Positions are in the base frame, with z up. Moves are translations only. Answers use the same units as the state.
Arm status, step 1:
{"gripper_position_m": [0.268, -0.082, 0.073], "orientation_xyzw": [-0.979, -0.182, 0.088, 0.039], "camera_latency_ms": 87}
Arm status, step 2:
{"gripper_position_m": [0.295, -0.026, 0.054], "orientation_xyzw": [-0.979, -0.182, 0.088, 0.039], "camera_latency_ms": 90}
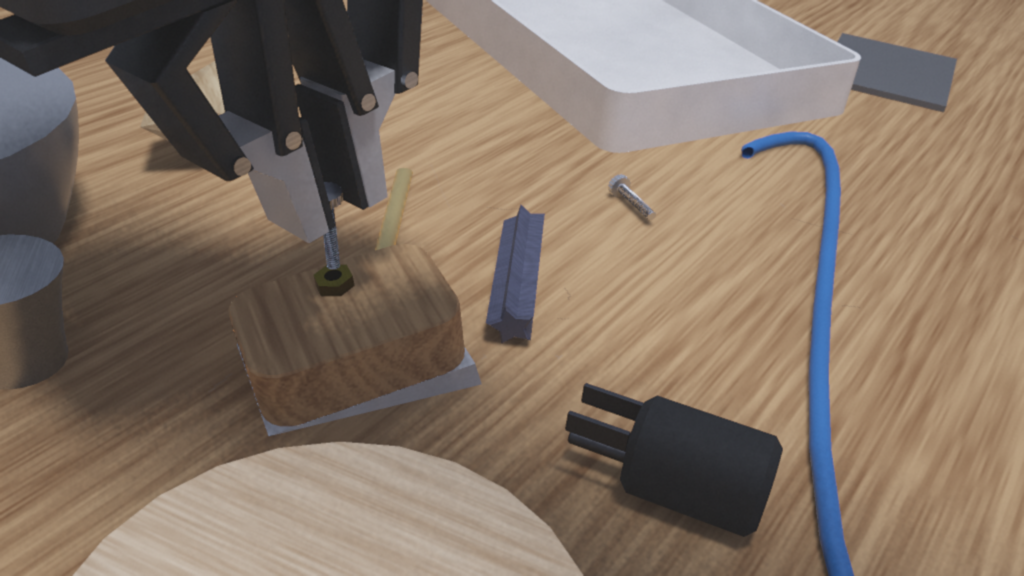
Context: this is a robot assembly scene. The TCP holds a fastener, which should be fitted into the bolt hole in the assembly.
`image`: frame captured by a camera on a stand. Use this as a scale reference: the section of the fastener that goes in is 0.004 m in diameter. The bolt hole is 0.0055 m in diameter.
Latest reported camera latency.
90 ms

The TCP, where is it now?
[0.295, -0.026, 0.054]
